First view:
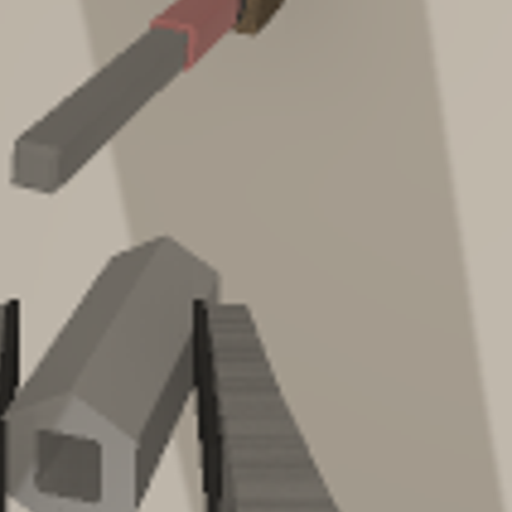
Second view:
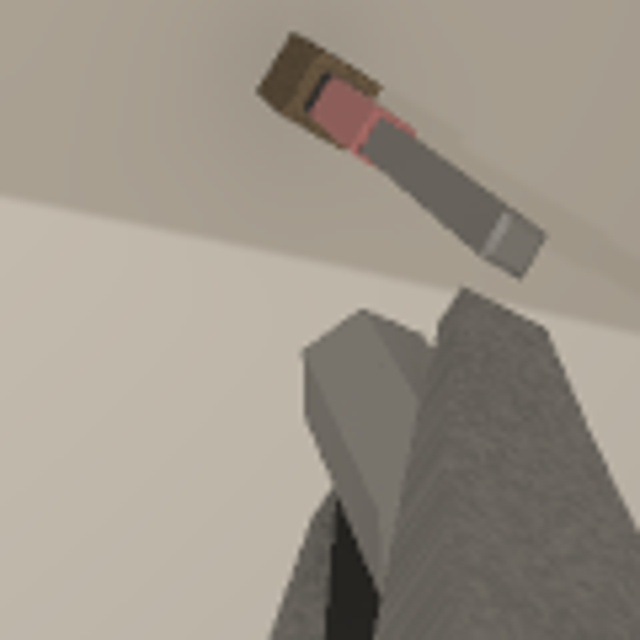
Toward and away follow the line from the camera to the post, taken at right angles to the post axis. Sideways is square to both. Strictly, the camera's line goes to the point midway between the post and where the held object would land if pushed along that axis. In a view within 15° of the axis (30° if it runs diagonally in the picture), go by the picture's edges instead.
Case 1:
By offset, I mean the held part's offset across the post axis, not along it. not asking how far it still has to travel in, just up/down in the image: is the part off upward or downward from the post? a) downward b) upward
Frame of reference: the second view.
a

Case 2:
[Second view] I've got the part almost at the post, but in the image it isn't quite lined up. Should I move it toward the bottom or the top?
top

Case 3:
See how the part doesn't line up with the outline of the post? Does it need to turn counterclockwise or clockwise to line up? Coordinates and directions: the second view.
clockwise

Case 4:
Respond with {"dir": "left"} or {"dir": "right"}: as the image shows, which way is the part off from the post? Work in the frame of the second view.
{"dir": "left"}

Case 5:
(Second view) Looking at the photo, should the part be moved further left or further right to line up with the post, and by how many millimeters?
Further right, 19.4 mm

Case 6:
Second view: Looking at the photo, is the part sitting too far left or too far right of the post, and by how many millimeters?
Too far left, 19.4 mm
